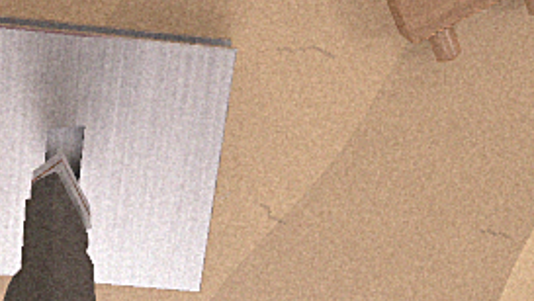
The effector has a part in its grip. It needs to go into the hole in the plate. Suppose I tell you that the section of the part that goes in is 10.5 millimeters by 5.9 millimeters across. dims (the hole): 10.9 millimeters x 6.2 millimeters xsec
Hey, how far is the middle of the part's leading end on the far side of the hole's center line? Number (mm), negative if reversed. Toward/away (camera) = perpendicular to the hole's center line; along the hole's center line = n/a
2.2

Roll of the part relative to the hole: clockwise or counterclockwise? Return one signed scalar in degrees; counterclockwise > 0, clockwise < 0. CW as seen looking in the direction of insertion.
31

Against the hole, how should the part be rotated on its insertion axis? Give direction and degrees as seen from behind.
Clockwise 31°

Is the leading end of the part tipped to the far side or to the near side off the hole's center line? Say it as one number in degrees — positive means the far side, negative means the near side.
-2

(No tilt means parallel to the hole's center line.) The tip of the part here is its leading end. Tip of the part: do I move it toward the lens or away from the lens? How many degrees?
Away from the lens, 2°
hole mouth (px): (63, 155)
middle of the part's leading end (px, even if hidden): (59, 185)
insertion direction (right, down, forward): [-0.03, -0.45, 0.89]
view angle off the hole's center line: 16°
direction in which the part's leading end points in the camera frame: [-0.03, -0.48, 0.88]
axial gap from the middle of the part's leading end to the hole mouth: 9.7 mm
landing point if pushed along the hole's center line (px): (60, 167)
